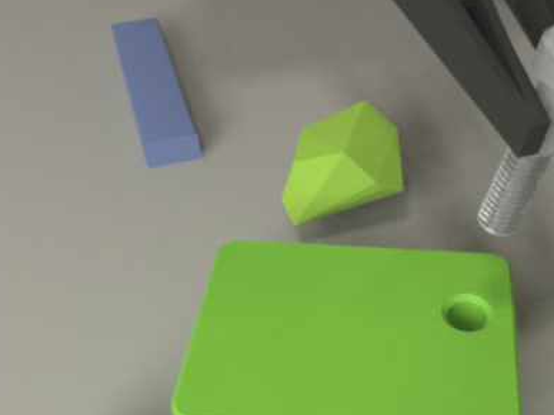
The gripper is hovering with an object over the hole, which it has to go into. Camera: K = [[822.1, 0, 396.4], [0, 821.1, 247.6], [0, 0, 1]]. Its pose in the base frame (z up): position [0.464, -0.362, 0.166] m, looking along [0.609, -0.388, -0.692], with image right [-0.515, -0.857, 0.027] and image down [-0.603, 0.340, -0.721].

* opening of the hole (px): [467, 312]
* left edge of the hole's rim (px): [447, 309]
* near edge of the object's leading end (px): [495, 235]
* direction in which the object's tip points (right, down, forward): [-0.25, 0.67, 0.70]
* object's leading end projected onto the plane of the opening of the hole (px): [478, 341]
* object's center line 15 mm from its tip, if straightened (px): [506, 157]
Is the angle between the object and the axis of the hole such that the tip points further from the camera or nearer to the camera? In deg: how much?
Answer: 0°
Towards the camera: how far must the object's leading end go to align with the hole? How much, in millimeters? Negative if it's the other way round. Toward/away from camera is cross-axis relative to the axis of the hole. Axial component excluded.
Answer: -7.8
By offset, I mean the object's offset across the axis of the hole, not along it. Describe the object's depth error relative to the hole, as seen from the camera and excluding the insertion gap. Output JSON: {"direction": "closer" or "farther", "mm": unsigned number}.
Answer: {"direction": "closer", "mm": 7.8}
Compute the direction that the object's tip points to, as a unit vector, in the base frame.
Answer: [0.15, 0.17, -0.97]
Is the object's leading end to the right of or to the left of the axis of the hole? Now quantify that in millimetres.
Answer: 3.4 mm right
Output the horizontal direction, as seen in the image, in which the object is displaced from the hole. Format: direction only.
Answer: right
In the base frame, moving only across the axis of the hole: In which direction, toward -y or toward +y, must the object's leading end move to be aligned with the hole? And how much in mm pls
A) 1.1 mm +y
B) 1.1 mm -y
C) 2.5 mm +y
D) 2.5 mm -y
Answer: D
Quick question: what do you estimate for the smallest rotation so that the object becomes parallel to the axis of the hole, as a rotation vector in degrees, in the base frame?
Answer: [-10, 9, 0]
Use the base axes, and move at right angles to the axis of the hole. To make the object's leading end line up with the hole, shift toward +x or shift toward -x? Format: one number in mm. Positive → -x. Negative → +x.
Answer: -8.1
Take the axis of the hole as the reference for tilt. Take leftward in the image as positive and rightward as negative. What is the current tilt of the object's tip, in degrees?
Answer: 13°
